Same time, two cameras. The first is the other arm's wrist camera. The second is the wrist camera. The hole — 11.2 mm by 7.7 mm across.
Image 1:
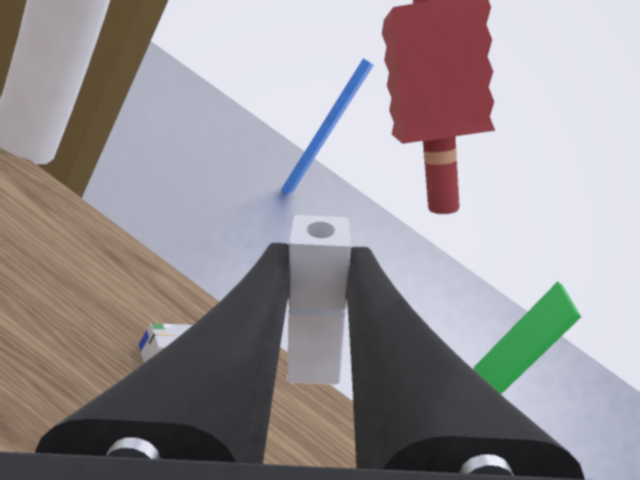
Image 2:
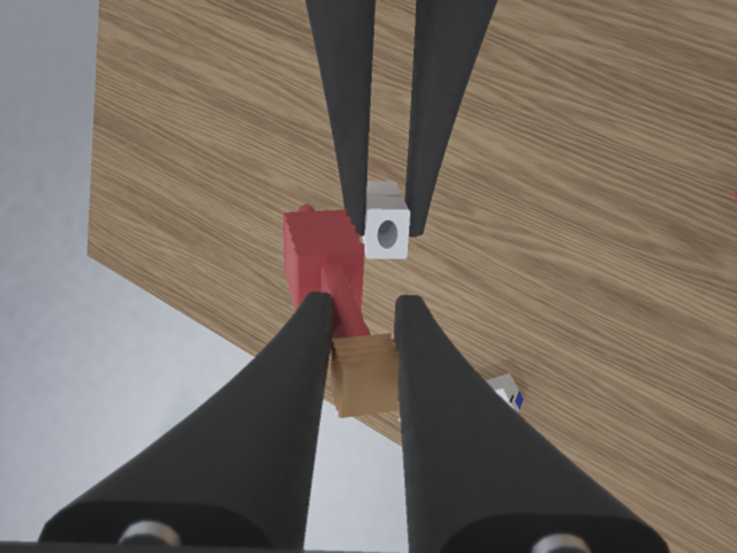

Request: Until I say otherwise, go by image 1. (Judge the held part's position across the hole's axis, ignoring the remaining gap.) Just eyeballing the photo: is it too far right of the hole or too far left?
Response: It's too far right.
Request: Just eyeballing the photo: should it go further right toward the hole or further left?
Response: It should go further left.
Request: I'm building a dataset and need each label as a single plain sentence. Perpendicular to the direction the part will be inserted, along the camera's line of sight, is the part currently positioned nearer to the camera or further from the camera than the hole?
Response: It is positioned nearer to the camera.
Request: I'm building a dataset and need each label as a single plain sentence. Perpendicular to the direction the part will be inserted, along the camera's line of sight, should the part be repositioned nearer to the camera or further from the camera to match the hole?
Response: It should be repositioned further from the camera.
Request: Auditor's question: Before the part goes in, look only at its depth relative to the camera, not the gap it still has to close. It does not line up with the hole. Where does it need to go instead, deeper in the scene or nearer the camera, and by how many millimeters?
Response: Deeper in the scene, 5 mm
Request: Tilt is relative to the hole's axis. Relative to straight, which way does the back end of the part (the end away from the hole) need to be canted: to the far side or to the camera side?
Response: Camera side
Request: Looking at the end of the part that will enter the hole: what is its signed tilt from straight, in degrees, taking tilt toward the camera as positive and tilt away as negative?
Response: 6°
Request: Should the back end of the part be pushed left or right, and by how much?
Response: Right, 12°
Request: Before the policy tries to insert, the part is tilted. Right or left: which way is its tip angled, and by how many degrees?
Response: Right, 12 degrees
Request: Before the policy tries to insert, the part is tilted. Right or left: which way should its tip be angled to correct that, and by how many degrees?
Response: Left, 12 degrees
